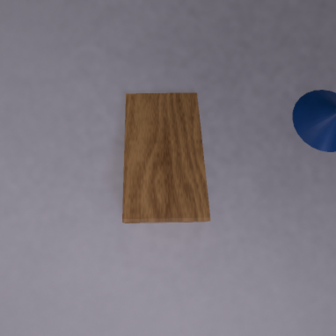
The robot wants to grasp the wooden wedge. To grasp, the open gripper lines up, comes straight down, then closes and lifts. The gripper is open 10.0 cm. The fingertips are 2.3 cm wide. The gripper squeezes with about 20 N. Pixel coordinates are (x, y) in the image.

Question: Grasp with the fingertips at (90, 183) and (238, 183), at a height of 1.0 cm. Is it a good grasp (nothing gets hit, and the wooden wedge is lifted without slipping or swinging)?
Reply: Yes.
